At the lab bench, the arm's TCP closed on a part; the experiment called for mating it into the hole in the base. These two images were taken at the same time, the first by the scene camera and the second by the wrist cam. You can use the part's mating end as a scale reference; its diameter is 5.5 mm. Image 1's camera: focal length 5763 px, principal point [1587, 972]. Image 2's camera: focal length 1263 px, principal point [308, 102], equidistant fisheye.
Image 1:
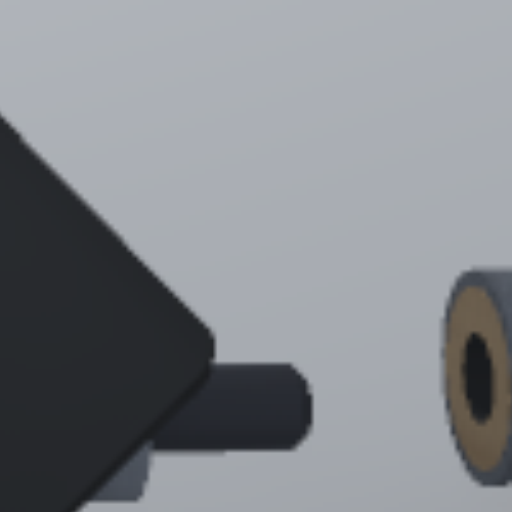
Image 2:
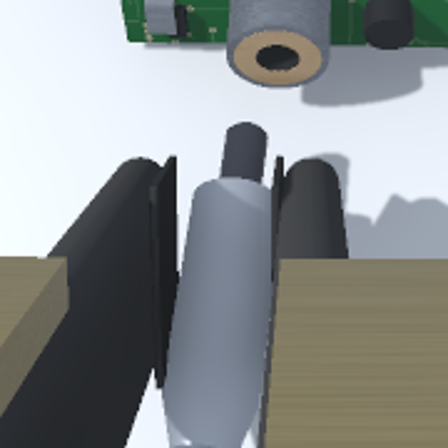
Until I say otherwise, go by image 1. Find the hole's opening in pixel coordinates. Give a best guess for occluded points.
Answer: [478, 378]
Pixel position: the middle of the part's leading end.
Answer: [304, 406]
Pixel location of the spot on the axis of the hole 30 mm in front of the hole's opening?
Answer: [9, 405]
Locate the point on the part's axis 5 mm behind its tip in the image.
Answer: [225, 408]
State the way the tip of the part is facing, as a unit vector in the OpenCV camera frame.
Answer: [0.89, -0.07, 0.45]
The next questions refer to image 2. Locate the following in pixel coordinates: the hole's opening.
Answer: [277, 58]
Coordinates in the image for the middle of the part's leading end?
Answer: [247, 130]
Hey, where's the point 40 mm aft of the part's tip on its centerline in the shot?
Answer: [207, 417]
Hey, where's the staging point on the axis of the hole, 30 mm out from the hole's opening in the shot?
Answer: [267, 257]
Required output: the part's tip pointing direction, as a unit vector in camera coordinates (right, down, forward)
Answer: [0.09, -0.80, 0.59]
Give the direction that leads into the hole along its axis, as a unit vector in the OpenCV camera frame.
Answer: [0.03, -0.82, 0.58]
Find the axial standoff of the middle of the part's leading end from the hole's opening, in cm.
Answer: 1.03 cm
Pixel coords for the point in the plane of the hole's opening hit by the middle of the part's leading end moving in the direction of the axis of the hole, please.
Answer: [252, 67]
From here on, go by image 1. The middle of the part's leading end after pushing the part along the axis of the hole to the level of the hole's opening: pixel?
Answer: [459, 396]
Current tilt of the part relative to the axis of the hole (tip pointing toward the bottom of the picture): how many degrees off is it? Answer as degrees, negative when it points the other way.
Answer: 2
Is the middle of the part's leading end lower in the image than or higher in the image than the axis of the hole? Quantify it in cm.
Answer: Lower, 0.11 cm
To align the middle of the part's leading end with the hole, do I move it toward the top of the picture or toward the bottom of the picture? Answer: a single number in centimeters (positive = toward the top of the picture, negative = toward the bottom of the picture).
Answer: 0.11
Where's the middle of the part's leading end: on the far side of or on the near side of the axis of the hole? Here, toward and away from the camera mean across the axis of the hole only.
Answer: Far side
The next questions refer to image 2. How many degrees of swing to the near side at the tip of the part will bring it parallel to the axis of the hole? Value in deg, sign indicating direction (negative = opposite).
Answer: 1
